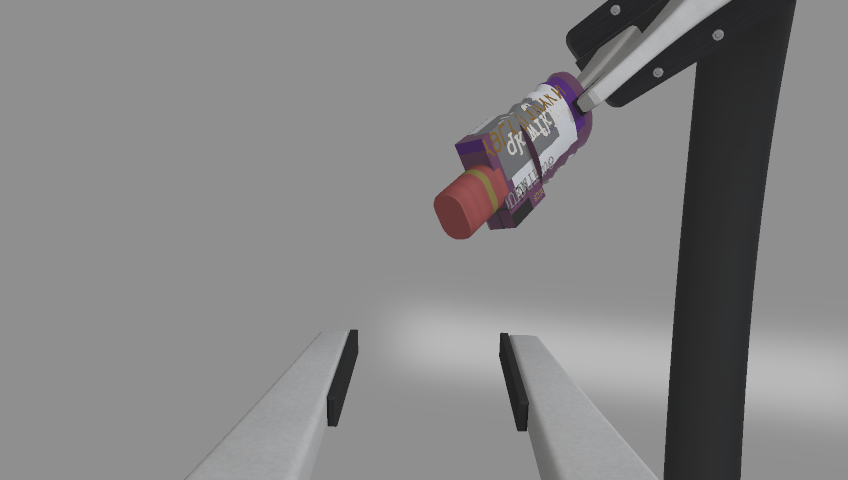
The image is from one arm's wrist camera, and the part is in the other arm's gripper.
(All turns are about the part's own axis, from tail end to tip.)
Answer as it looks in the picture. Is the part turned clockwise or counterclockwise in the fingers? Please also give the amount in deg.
19 degrees clockwise

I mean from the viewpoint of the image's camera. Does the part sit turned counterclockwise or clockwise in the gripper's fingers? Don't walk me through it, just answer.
clockwise

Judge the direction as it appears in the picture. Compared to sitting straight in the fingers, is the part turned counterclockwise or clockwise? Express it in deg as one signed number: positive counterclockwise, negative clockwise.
-19
